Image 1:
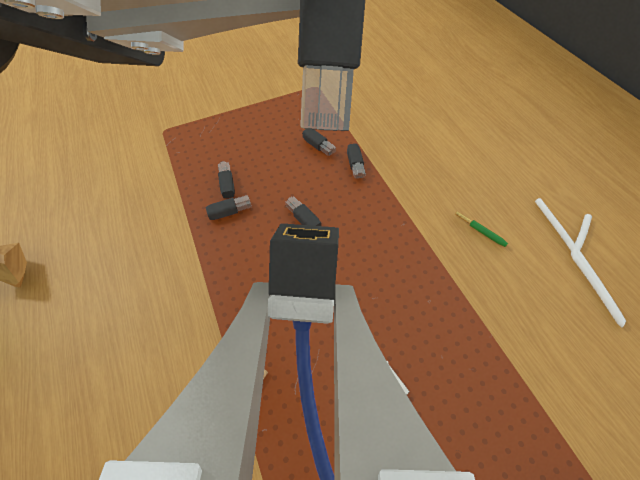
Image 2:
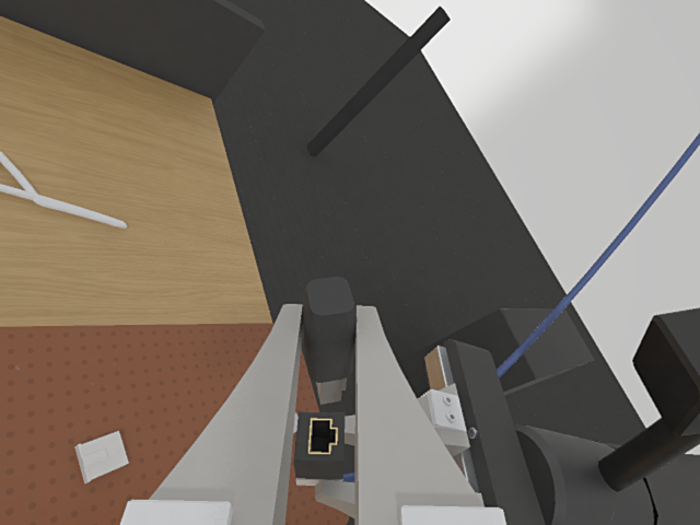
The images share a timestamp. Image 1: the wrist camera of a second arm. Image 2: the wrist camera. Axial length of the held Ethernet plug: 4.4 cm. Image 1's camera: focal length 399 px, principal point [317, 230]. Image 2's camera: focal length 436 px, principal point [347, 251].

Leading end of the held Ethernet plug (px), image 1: [324, 129]
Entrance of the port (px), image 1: [307, 232]
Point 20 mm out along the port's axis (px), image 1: [310, 162]
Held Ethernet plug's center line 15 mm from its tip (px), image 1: [327, 67]
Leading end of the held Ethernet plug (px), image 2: [327, 386]
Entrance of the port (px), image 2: [320, 435]
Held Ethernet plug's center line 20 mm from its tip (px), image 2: [328, 350]
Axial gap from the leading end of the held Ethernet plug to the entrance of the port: 28.9 mm
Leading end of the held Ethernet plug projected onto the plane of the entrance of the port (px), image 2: [327, 427]
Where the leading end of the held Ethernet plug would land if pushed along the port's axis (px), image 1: [317, 235]
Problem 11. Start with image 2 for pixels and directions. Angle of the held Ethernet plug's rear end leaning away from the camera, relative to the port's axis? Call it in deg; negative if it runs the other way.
0
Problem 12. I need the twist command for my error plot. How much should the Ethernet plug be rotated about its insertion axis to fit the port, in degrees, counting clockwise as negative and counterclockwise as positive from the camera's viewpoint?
-13°
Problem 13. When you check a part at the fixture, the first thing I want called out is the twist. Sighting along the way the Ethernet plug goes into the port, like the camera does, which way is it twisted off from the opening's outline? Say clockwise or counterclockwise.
counterclockwise
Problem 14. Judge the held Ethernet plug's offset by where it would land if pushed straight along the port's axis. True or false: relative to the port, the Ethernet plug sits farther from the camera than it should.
True
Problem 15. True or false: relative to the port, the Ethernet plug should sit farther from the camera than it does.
False
